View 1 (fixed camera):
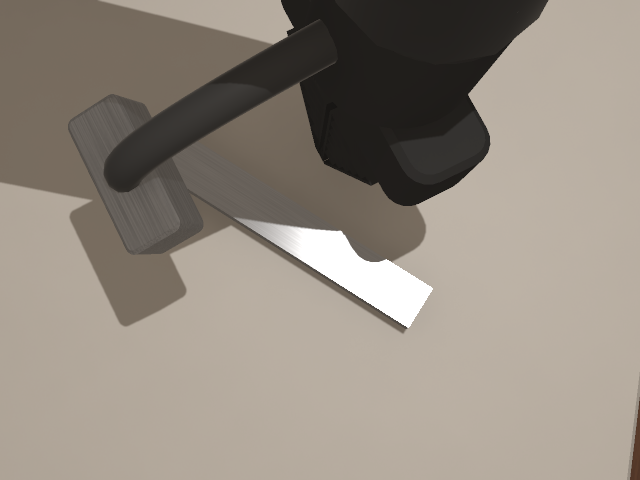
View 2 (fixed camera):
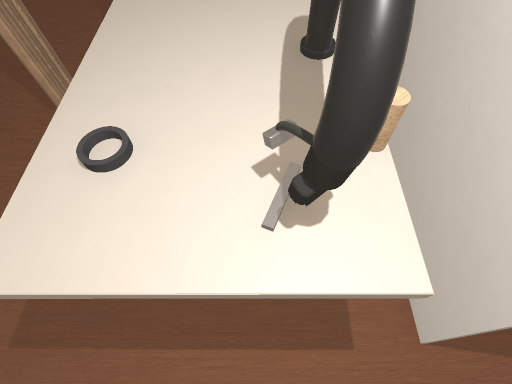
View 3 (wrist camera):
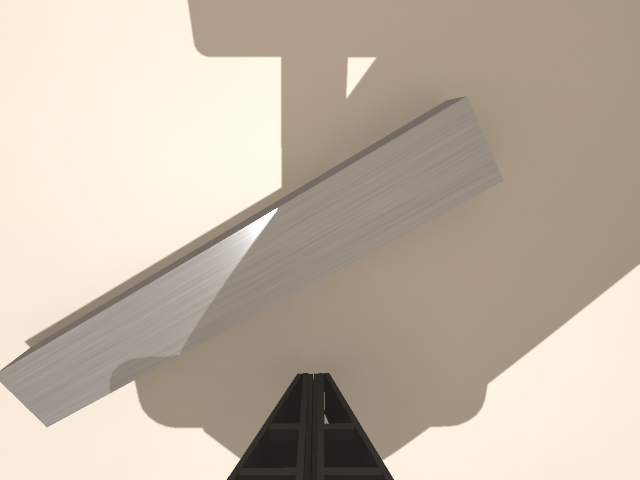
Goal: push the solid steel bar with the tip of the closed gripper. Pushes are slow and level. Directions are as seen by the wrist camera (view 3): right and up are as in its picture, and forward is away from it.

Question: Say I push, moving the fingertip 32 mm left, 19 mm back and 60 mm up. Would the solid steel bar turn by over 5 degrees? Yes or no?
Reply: Yes

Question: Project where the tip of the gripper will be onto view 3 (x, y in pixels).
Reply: (178, 175)

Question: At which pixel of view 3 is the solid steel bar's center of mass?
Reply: (230, 276)

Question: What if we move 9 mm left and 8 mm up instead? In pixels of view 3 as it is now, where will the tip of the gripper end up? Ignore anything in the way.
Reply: (281, 365)

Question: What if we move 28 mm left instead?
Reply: (218, 394)

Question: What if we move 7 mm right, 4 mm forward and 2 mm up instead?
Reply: (338, 380)

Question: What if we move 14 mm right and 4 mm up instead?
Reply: (362, 378)
